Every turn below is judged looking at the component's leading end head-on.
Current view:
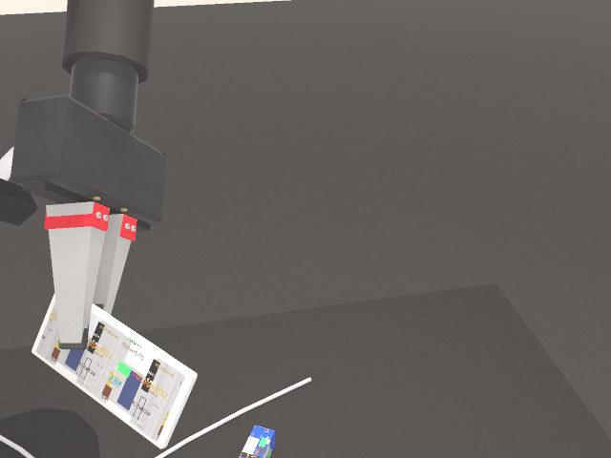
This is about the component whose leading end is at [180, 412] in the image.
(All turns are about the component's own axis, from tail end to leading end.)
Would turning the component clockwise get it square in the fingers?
yes
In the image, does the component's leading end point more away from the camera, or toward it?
toward
